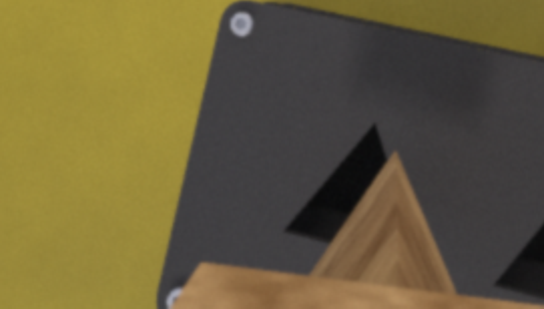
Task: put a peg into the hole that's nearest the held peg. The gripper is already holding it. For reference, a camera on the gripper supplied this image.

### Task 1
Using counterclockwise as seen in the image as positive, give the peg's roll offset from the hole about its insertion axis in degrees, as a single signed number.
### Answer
5
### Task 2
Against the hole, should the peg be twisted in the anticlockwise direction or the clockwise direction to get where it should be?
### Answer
clockwise
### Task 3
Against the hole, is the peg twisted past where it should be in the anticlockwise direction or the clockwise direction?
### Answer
anticlockwise
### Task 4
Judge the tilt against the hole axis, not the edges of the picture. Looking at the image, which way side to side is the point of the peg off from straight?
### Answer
Left
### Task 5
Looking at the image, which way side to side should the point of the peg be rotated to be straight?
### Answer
Right
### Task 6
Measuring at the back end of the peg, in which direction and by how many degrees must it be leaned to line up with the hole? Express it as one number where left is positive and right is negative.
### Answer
+5°
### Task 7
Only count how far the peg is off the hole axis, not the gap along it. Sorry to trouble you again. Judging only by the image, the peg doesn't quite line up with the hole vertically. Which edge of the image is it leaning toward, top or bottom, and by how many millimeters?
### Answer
Bottom, 2.2 mm
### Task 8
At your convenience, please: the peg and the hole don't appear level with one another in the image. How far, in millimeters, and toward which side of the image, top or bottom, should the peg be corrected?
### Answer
Toward the top, 2.2 mm
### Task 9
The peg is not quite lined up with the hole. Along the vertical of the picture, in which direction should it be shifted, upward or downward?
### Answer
Upward
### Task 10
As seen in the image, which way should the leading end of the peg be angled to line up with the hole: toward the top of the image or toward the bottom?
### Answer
bottom
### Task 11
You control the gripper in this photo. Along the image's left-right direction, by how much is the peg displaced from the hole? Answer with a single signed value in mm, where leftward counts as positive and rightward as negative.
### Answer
-7.8 mm
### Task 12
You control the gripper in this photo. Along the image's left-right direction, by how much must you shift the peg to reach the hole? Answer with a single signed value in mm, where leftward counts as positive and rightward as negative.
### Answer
+7.8 mm
